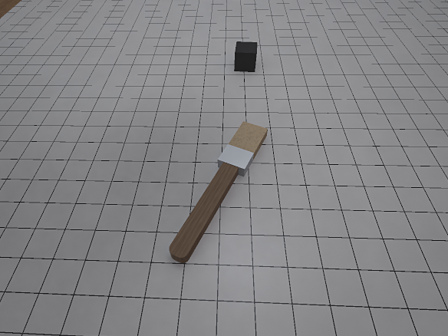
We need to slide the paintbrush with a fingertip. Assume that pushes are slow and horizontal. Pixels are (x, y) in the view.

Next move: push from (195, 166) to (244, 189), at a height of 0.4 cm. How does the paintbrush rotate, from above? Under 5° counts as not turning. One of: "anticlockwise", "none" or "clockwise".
anticlockwise
